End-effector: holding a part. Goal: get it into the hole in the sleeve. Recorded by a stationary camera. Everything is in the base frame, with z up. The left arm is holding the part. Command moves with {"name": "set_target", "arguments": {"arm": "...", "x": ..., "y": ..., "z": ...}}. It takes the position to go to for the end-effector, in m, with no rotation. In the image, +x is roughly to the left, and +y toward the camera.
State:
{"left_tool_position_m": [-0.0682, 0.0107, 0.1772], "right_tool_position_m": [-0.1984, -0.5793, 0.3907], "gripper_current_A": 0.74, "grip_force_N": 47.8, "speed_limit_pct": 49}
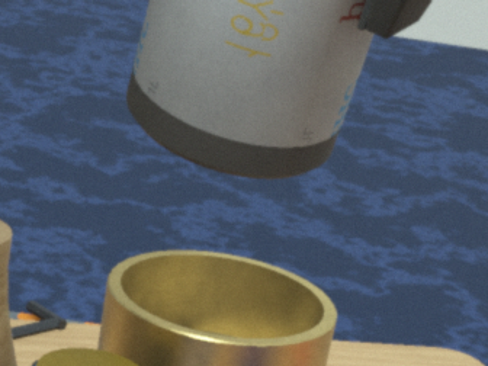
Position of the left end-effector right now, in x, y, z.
[-0.0682, 0.0107, 0.1772]
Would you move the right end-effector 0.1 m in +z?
{"name": "set_target", "arguments": {"arm": "right", "x": -0.1984, "y": -0.5793, "z": 0.4907}}
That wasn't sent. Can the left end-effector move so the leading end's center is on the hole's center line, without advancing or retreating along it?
{"name": "set_target", "arguments": {"arm": "left", "x": -0.0746, "y": 0.0103, "z": 0.1772}}
